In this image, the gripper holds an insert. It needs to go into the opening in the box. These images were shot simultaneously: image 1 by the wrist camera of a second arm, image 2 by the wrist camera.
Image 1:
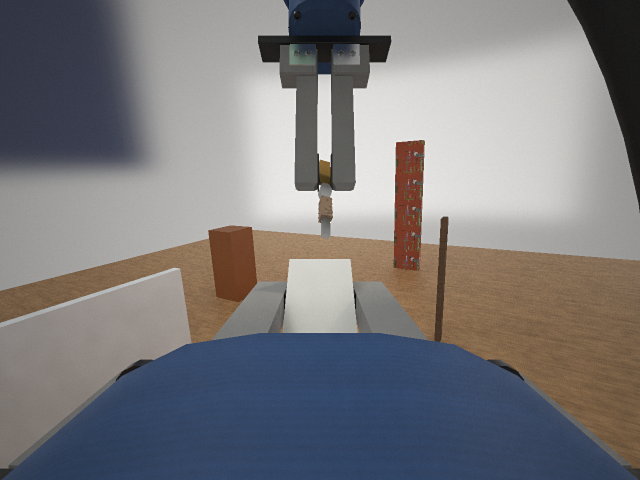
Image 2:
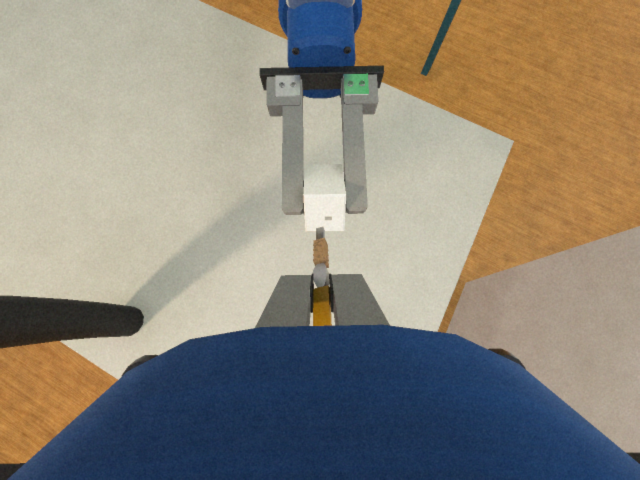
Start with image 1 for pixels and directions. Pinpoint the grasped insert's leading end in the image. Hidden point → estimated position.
(325, 236)
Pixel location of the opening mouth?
(315, 280)
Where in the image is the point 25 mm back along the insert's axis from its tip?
(325, 205)
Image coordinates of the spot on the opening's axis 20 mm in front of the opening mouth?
(315, 249)
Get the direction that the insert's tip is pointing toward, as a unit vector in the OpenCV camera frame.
[0.00, 0.72, -0.70]
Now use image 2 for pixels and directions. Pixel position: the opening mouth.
(328, 218)
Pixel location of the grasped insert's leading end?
(320, 228)
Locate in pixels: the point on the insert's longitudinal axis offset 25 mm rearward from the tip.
(321, 258)
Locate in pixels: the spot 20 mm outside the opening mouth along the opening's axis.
(329, 237)
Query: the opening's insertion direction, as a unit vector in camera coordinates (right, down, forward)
[-0.01, -0.63, 0.77]
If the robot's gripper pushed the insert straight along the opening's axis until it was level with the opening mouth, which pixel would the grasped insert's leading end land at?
(320, 208)
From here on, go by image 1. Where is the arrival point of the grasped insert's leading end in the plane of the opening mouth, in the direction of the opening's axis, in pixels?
(326, 269)
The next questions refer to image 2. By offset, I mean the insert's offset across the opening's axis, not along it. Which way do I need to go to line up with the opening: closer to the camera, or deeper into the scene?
Deeper into the scene.
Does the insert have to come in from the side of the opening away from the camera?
No
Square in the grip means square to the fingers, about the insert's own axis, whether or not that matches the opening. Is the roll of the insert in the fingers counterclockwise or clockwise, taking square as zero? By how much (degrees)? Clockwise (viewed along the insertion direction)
Hard to tell from this view: probably between 7 degrees counterclockwise and 50 degrees counterclockwise. I'd look again from closer, or from another side.
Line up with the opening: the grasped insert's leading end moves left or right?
right
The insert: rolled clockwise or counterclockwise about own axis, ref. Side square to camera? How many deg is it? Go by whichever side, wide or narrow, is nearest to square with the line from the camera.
Unclear from this view: probably between 5 degrees clockwise and 38 degrees counterclockwise. I'd look again from closer, or from another side.
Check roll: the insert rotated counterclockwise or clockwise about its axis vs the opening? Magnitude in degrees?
Unclear from this view: somewhere between 9 degrees clockwise and 34 degrees counterclockwise. A closer look or another angle would help.
